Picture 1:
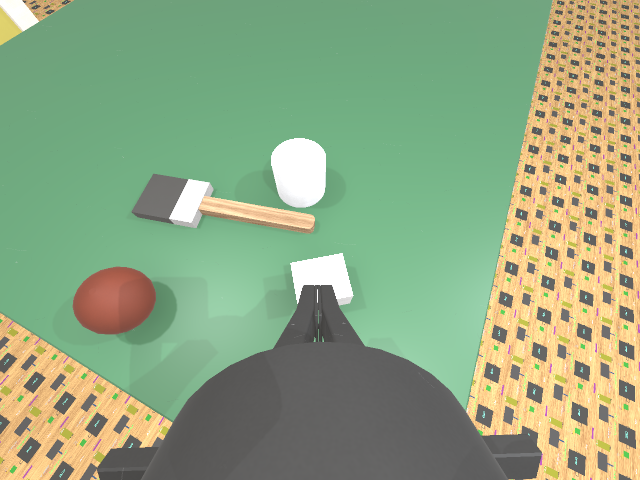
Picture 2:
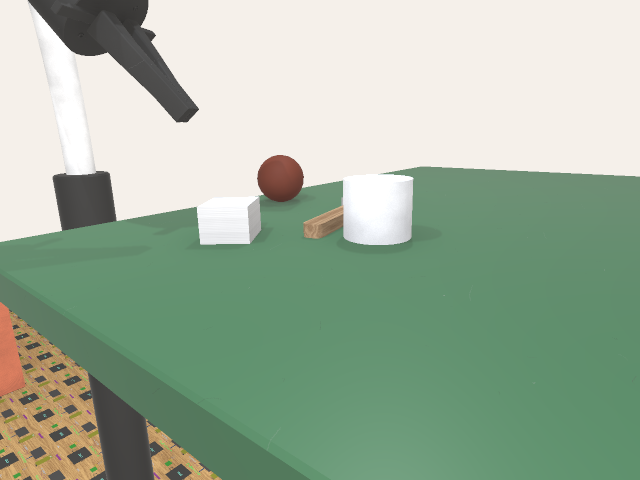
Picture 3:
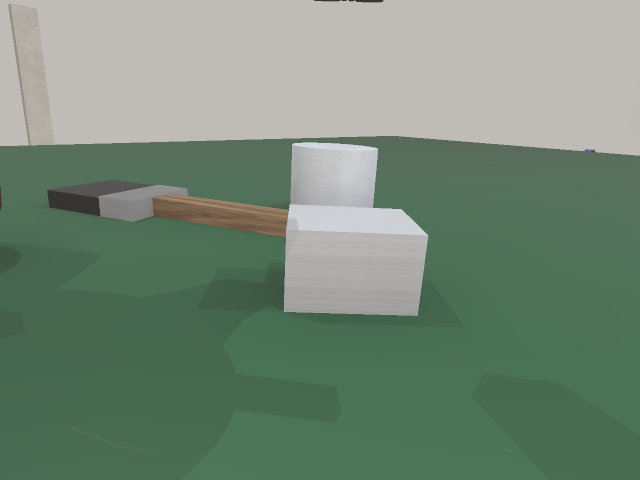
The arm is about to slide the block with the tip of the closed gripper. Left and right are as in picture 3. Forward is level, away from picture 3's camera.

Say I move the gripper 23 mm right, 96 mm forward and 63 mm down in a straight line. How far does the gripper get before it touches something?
All the way
